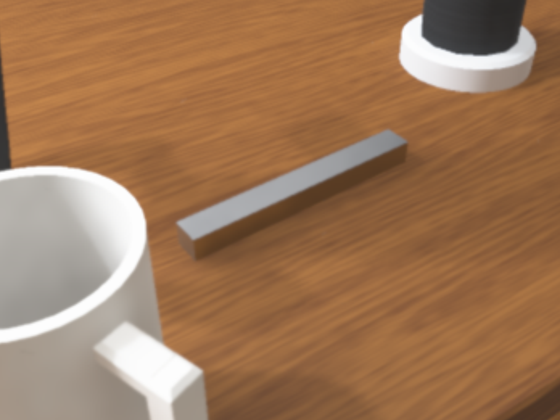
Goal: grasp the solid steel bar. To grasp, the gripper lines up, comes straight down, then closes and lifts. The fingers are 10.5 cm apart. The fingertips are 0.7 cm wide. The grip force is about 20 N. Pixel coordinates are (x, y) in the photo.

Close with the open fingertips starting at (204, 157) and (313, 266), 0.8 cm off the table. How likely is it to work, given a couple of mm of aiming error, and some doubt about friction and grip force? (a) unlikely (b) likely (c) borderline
b
